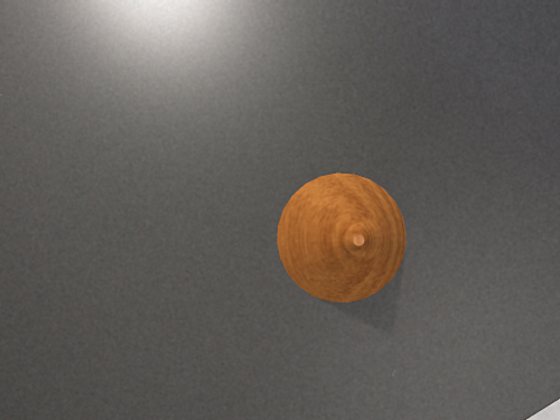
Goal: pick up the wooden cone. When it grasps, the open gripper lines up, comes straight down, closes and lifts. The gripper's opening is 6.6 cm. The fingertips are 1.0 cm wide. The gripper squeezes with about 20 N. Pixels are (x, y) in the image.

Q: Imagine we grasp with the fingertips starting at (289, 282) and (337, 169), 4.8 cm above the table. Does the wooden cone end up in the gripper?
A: No
